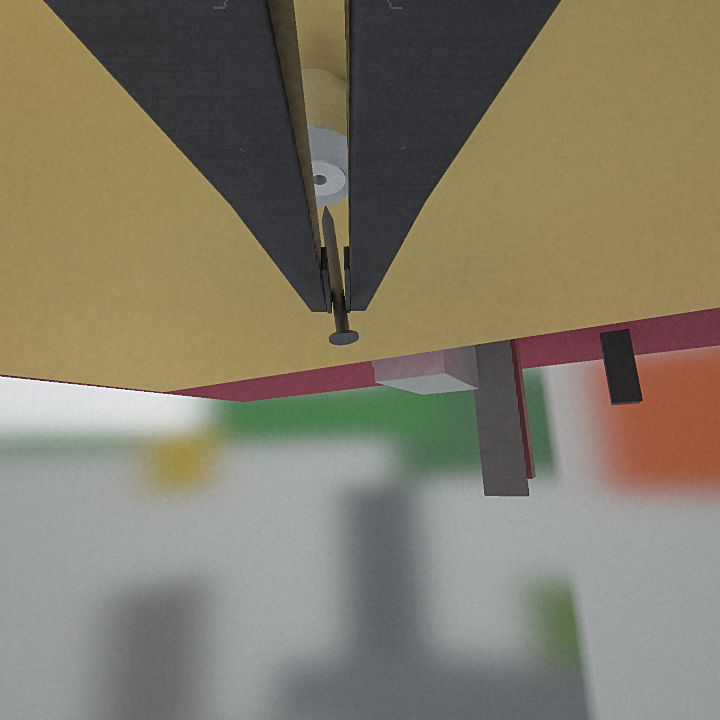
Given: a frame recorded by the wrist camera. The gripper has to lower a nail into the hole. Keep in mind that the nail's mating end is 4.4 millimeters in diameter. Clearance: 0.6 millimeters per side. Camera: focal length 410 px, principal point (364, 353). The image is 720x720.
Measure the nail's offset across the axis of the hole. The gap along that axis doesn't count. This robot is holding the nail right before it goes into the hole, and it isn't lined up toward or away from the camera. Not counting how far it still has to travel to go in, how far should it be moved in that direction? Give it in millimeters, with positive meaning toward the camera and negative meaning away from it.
+4.7 mm
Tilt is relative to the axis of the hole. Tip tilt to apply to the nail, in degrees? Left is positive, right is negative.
-5°
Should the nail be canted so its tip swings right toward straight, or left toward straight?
Right
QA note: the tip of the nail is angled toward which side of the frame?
Left
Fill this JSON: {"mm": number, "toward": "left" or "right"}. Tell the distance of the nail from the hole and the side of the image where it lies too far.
{"mm": 2.0, "toward": "right"}
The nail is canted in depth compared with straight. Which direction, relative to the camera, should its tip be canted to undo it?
Toward the camera
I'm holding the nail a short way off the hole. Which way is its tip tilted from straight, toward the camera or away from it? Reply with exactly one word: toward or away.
away
